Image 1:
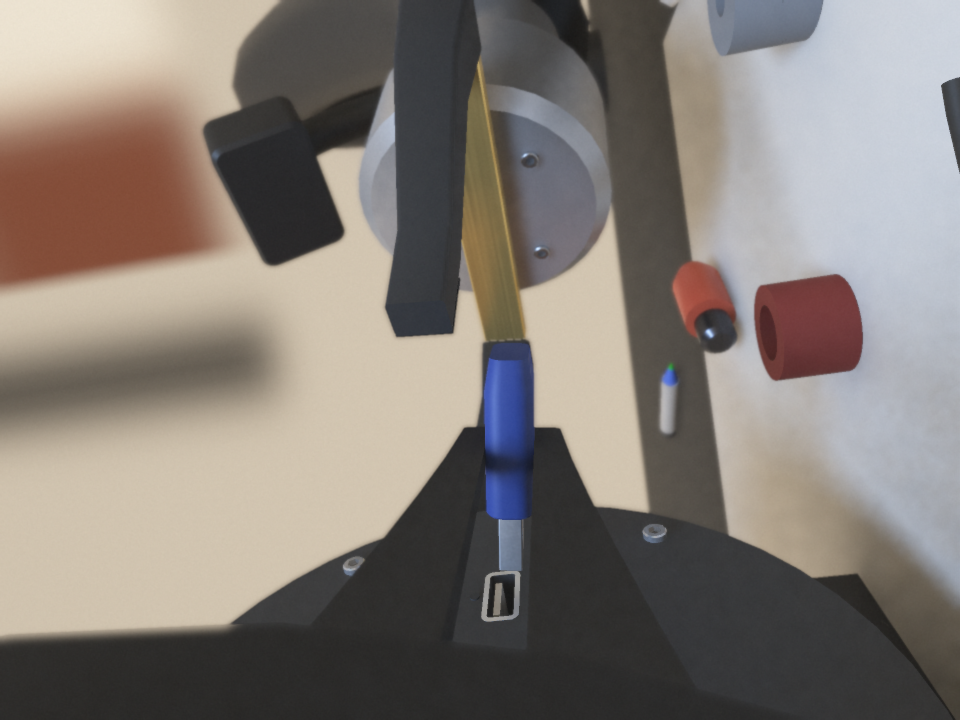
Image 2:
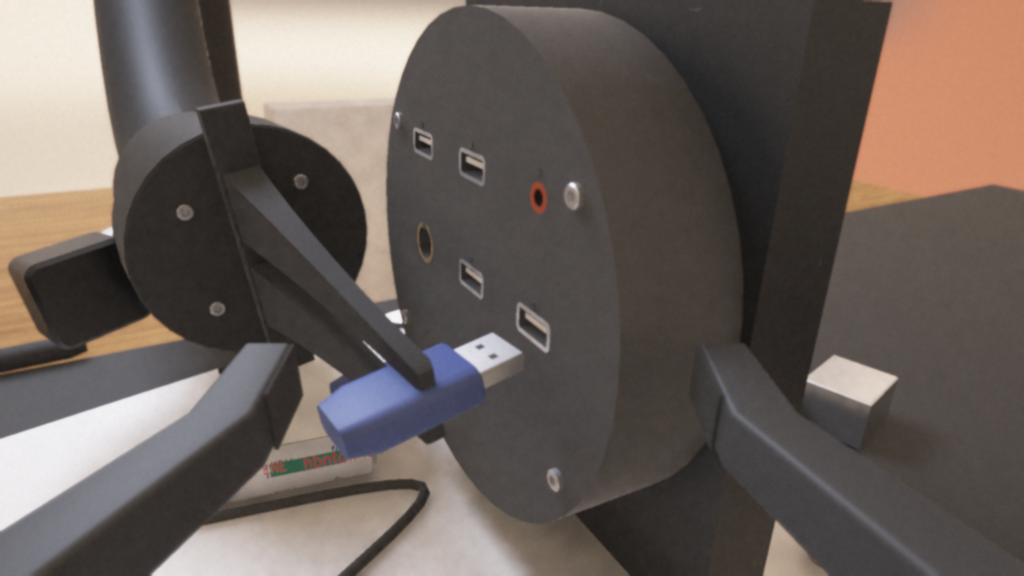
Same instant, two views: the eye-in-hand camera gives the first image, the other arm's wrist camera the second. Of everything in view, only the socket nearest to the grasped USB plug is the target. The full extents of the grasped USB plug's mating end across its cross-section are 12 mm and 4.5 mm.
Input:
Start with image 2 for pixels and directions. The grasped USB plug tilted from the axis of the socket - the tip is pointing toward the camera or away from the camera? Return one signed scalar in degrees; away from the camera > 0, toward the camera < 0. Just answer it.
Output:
1
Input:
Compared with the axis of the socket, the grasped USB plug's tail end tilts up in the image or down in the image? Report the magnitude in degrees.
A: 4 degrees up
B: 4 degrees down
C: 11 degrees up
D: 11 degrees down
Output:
D
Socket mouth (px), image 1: (501, 594)
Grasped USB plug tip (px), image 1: (512, 555)
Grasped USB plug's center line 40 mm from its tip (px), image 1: (510, 361)
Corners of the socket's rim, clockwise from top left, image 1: (490, 576), (515, 573), (513, 615), (486, 618)
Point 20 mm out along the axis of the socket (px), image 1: (484, 509)
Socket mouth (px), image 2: (532, 326)
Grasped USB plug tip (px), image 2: (508, 350)
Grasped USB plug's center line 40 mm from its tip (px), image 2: (341, 427)
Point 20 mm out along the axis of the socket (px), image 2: (452, 344)
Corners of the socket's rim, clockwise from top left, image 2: (519, 306), (547, 327), (546, 348), (518, 326)
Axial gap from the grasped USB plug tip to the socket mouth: 7.4 mm
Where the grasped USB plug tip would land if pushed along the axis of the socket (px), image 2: (537, 343)
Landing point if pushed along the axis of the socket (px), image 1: (518, 585)
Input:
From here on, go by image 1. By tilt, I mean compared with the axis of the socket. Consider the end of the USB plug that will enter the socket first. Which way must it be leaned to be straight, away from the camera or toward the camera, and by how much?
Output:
Away from the camera, 5°
